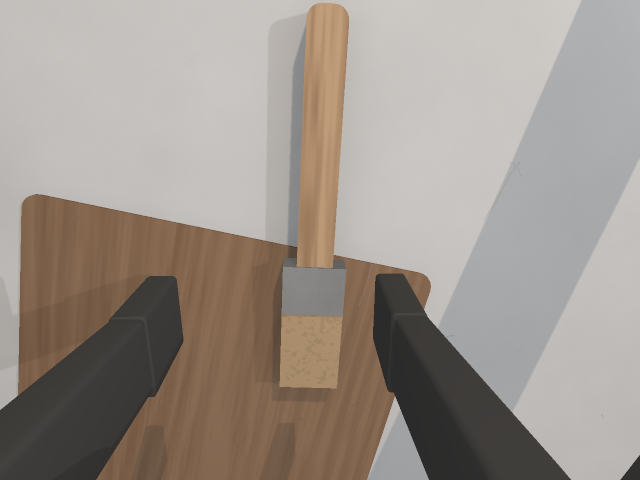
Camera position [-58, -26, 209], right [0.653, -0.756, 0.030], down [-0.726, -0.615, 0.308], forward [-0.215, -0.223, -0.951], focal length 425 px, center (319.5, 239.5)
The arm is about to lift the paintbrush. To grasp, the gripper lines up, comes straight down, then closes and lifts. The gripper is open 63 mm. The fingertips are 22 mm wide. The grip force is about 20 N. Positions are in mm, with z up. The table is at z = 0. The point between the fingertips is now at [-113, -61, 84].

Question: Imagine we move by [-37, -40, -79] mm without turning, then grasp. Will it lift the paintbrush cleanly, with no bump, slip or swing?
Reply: Yes.

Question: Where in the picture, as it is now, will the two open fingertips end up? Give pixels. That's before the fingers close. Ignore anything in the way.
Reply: [242, 331] and [359, 330]

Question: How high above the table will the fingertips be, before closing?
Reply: 5 mm

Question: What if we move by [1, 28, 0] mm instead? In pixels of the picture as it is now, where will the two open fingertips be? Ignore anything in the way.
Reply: [107, 255] and [310, 253]

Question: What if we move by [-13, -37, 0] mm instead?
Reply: [245, 396] and [424, 393]

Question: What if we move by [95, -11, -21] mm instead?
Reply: [394, 99] and [582, 99]

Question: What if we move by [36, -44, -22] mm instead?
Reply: [348, 284] and [512, 282]
